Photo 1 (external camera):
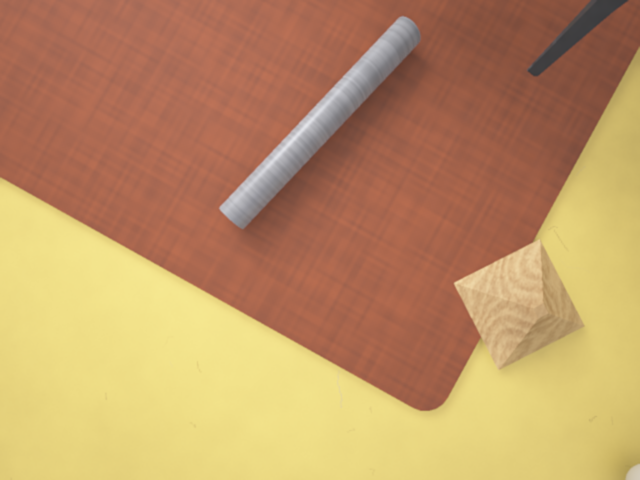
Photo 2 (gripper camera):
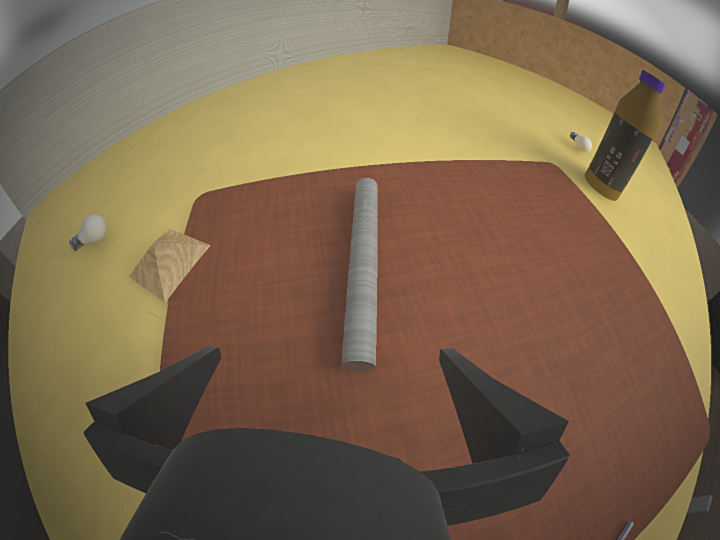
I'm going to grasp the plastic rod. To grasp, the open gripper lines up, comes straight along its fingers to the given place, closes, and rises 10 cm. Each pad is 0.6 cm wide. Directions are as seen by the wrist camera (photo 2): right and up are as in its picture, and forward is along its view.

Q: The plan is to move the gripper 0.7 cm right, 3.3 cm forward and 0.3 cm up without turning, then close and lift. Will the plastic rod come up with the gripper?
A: Yes

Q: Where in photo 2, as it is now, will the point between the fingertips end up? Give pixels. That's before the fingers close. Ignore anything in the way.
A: [347, 332]

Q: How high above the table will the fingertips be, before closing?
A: 0.9 cm
